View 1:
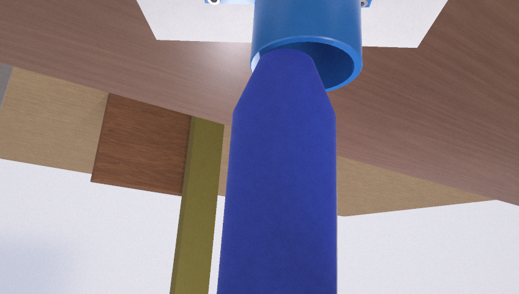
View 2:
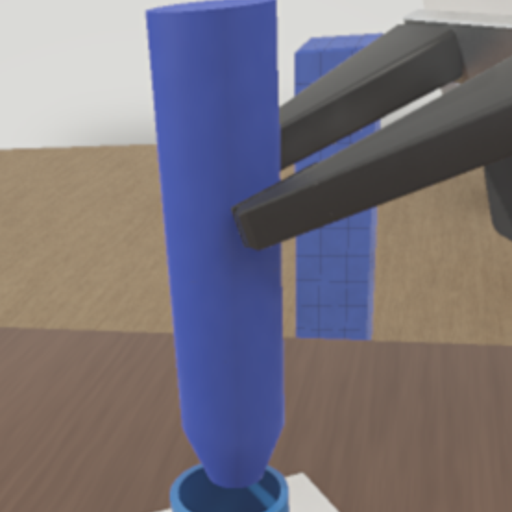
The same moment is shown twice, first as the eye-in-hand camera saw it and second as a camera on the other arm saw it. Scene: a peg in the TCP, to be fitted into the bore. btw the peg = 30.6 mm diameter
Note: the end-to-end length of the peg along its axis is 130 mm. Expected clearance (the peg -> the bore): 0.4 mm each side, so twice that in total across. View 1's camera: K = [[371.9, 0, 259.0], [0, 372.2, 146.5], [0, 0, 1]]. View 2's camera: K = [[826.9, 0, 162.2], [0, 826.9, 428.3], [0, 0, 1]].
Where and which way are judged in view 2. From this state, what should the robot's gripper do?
Move the peg 2.3 mm left and 7.6 mm closer to the camera. Then slide it straight in.
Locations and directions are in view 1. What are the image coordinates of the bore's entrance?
(305, 69)
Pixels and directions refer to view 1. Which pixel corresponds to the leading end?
(286, 64)
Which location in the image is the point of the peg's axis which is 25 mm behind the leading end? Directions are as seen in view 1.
(282, 139)
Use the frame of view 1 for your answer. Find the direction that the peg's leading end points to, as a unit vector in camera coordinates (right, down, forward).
[0.06, -0.95, 0.31]
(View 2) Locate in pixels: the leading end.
(235, 472)
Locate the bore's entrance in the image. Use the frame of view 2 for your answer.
(229, 489)
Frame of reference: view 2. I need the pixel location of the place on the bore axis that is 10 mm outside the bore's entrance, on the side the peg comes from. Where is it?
(227, 462)
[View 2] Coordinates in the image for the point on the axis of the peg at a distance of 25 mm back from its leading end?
(232, 401)
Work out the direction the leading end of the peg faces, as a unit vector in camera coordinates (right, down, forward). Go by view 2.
[0.09, 0.86, 0.51]
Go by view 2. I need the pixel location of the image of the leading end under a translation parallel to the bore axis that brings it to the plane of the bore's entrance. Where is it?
(236, 475)
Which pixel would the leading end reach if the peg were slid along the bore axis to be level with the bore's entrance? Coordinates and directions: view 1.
(286, 60)
